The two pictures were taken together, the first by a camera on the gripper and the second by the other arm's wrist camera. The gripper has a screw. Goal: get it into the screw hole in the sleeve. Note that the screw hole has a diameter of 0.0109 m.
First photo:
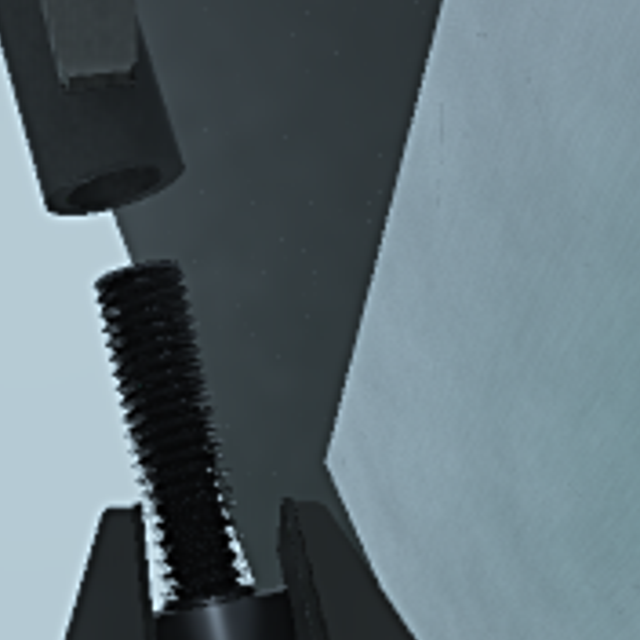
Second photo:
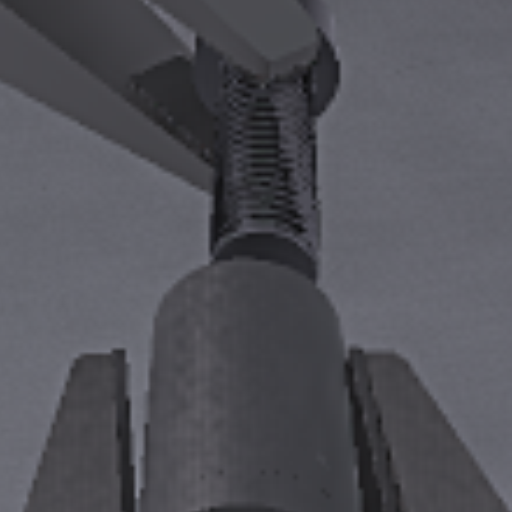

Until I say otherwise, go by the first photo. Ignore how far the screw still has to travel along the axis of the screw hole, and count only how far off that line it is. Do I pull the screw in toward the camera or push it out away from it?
Pull it in toward the camera, 1.5 mm.

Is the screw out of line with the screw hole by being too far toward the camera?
No

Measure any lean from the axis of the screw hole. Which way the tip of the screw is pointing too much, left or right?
It points too much to the right.
